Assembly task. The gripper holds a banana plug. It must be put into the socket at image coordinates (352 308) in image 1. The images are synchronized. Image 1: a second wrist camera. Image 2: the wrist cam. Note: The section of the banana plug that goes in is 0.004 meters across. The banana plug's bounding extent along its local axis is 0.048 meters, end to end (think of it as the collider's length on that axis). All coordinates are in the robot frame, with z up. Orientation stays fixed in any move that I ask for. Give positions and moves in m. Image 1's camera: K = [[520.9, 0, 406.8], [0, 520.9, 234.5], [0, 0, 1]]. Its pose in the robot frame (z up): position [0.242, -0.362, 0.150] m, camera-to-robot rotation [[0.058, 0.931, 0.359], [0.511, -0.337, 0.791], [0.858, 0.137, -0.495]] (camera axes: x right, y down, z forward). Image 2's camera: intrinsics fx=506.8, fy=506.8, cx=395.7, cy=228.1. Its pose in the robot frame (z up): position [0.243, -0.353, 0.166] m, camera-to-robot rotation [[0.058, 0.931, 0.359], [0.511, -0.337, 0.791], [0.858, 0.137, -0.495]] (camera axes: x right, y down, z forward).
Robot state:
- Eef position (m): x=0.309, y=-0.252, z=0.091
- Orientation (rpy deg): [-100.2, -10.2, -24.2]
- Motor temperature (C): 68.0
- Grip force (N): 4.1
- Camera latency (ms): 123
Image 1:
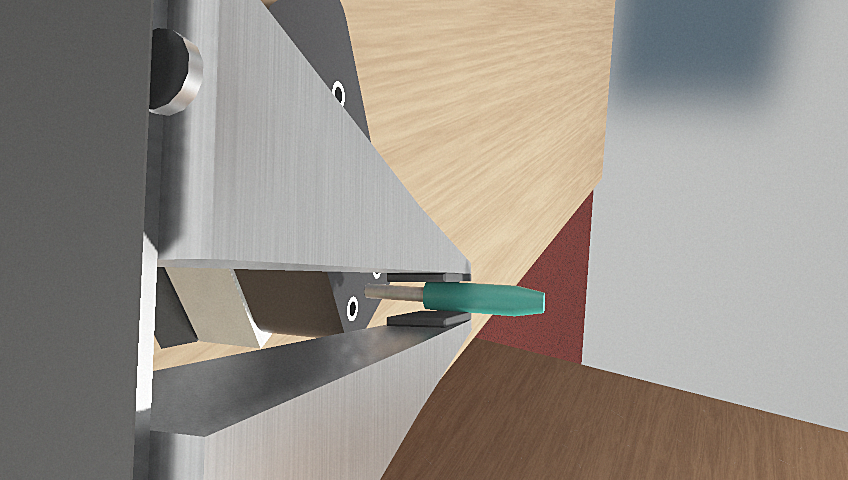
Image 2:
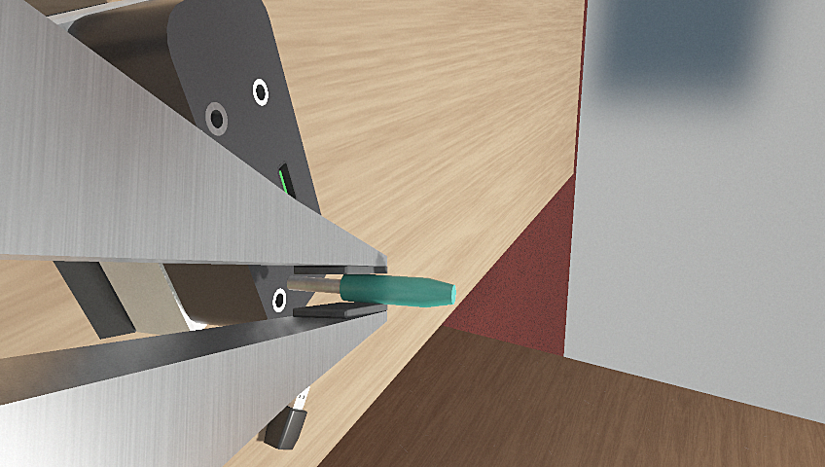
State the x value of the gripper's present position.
0.309 m
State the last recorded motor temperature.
68.0 C
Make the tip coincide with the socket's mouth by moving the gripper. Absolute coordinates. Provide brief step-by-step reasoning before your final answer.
Now at x=0.309, y=-0.252, z=0.091
Move by x=0.009, y=0.002, z=-0.007
x: 0.309 + 0.009 = 0.318
y: -0.252 + 0.002 = -0.250
z: 0.091 - 0.007 = 0.084
Final answer: x=0.318, y=-0.250, z=0.084
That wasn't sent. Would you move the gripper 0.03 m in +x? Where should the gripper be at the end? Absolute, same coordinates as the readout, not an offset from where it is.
x=0.339, y=-0.252, z=0.091
